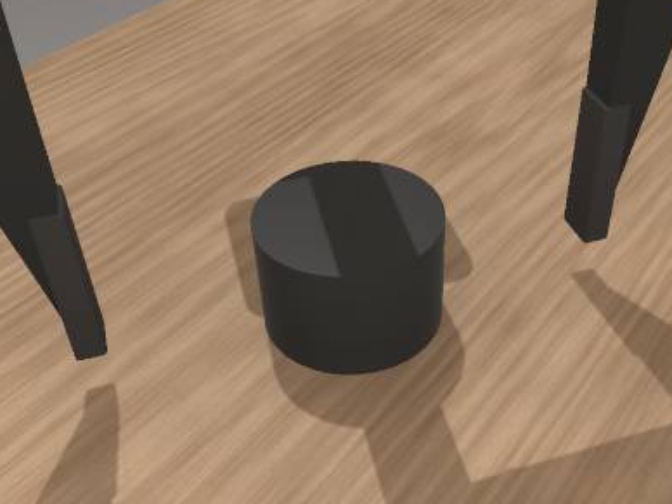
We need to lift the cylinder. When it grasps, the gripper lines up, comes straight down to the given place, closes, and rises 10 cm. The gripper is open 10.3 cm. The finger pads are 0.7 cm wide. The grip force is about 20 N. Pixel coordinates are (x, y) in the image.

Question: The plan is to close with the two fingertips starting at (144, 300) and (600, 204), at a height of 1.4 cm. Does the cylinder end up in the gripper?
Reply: Yes
